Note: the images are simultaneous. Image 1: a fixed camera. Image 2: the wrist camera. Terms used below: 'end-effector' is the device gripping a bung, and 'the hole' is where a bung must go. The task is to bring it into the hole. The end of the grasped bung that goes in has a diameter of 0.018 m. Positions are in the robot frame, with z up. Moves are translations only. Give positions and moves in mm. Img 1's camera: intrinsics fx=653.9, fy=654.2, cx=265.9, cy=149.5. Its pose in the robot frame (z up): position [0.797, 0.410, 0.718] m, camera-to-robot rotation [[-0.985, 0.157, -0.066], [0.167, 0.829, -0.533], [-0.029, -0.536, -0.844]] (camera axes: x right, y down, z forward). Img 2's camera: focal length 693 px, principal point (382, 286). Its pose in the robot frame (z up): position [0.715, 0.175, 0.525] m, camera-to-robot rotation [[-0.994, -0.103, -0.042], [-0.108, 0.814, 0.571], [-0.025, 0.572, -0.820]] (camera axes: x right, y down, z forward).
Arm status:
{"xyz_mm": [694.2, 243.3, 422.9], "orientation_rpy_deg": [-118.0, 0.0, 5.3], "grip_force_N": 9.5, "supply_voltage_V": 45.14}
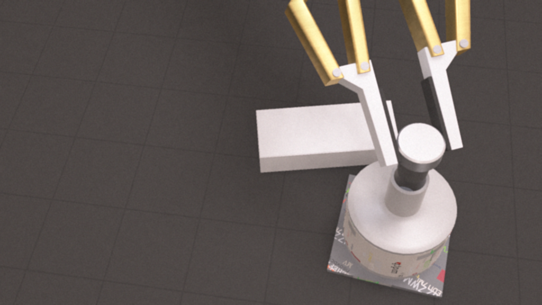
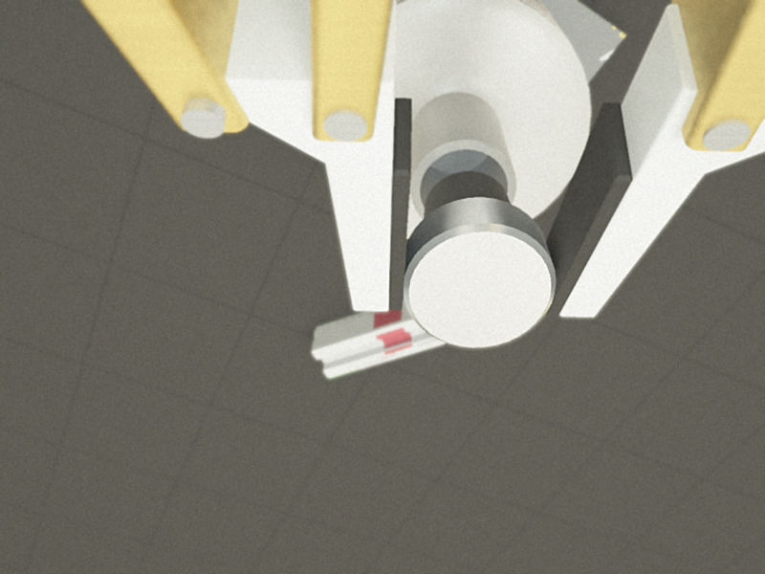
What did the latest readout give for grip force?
9.5 N

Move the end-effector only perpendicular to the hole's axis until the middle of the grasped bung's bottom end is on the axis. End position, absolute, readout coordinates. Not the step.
[694.2, 243.3, 422.9]
